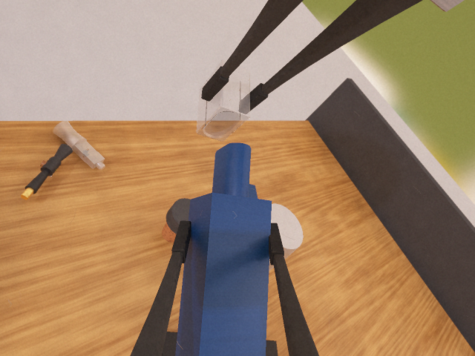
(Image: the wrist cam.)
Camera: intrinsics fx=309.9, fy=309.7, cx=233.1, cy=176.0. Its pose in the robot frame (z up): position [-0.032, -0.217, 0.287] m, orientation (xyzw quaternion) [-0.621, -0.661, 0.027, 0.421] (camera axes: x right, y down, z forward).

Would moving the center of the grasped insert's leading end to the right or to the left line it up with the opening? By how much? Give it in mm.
5.7 mm left
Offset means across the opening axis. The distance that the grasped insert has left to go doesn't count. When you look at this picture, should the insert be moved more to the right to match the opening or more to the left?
left
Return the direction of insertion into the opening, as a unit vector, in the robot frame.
[-0.97, 0.00, 0.26]
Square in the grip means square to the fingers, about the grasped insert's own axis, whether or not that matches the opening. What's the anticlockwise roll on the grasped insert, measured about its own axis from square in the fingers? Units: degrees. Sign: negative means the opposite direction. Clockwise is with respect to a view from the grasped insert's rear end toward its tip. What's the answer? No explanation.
-24.8
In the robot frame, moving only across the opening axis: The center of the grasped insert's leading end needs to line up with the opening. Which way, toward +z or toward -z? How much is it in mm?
11.6 mm -z
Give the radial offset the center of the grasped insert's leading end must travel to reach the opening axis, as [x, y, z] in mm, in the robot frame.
[-3.1, 0.5, -11.6]
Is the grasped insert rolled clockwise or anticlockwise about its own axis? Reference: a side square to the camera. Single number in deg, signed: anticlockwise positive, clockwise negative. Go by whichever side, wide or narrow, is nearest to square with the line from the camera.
-24.4
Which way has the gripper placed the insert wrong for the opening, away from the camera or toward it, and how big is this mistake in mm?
Toward the camera, 10.6 mm.
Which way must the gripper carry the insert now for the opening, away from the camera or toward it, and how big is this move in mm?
Away from the camera, 10.6 mm.
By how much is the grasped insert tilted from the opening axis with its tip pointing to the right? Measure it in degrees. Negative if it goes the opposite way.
2.5
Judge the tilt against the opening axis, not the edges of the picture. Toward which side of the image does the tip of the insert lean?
Right
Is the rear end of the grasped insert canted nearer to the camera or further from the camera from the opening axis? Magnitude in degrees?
11.6 degrees further
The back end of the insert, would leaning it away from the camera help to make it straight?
No
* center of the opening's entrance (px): (222, 125)
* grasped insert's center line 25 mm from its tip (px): (229, 202)
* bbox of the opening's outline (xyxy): [204, 112, 240, 137]
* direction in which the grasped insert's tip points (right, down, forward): [0.07, -0.98, 0.21]
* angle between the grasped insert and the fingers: 54.2 degrees
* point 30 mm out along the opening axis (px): (220, 177)
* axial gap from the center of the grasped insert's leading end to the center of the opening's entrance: 19.8 mm
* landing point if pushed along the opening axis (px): (233, 114)
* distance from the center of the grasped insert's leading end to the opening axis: 12.0 mm
